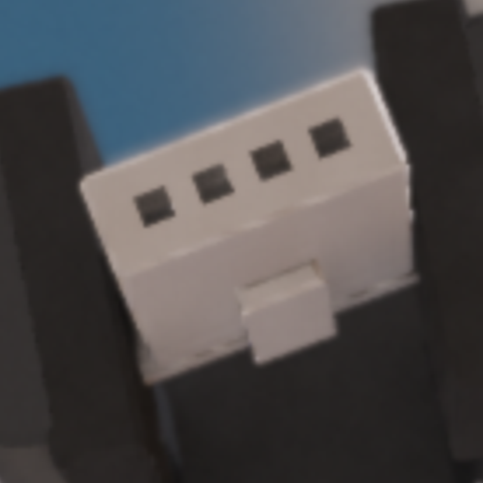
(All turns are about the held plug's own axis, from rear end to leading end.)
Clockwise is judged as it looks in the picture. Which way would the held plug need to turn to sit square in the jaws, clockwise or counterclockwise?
Clockwise

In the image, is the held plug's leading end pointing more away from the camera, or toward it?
Toward
